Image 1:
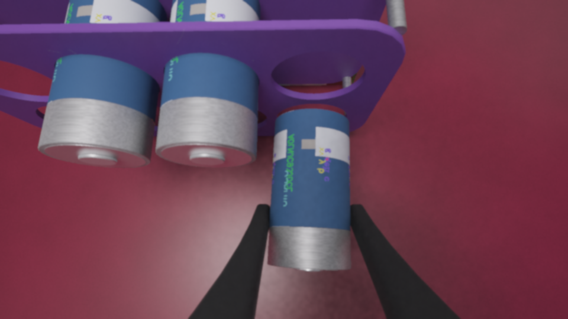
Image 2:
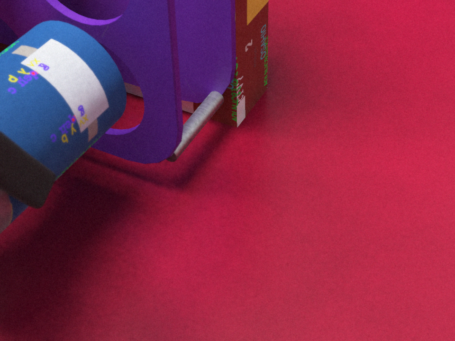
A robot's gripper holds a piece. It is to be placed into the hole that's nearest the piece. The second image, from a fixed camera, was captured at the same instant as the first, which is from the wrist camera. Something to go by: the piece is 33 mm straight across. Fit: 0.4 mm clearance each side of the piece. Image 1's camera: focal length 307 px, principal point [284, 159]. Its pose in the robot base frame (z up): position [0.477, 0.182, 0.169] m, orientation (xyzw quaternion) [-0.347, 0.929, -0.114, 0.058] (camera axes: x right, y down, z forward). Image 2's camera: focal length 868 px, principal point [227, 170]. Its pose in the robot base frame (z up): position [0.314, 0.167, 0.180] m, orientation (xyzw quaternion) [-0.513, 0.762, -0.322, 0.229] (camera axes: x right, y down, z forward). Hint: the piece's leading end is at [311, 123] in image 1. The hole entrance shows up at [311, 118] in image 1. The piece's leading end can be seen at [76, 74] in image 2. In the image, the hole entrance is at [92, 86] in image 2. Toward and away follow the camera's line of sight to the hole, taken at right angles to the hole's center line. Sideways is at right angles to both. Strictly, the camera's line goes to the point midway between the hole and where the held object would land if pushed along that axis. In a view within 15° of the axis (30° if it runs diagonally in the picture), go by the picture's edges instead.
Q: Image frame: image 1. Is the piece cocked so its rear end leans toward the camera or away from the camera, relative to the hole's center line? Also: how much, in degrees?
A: 1° toward
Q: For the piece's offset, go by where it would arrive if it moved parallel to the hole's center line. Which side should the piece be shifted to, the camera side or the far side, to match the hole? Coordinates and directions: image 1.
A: The far side, 7.7 mm.
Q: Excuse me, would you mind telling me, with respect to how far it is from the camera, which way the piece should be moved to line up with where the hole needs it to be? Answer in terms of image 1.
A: Farther from the camera
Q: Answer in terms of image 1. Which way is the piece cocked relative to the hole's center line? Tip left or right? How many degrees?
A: 2° right
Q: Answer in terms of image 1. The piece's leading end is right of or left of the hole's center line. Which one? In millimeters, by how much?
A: 0.2 mm right
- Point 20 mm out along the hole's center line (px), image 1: [312, 159]
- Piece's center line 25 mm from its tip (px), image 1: [310, 178]
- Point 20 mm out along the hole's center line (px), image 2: [50, 128]
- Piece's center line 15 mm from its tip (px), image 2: [41, 104]
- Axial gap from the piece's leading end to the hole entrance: 5.5 mm
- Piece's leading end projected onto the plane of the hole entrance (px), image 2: [88, 63]
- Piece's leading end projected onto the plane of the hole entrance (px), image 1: [311, 112]
